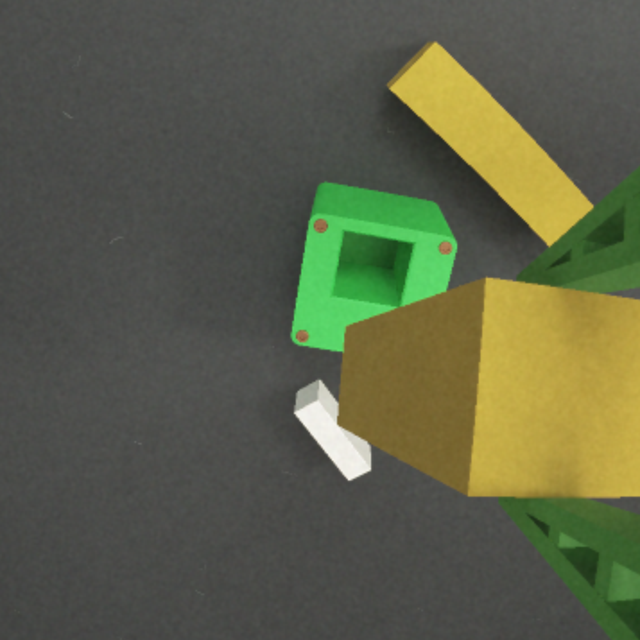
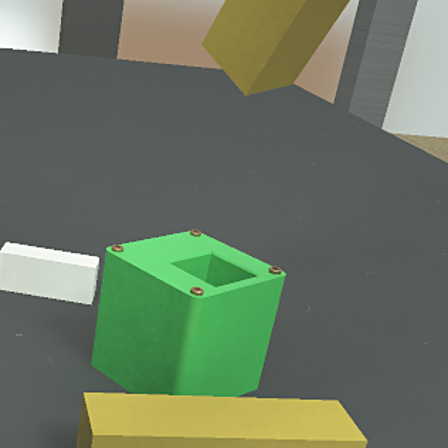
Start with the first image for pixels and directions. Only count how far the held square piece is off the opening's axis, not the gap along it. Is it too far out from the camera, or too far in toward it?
Too far out from the camera, 2 mm.
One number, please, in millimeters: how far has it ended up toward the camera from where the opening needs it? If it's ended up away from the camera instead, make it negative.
-2 mm
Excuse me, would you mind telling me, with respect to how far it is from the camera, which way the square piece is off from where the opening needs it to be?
Too far from the camera
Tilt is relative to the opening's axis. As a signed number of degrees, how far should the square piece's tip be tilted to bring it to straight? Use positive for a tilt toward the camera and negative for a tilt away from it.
+27°
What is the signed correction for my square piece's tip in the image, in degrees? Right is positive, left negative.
13°
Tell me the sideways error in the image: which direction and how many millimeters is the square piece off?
Right, 3 mm
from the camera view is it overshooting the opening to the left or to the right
to the right
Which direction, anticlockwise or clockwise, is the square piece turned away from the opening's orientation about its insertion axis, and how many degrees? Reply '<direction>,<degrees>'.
anticlockwise,3
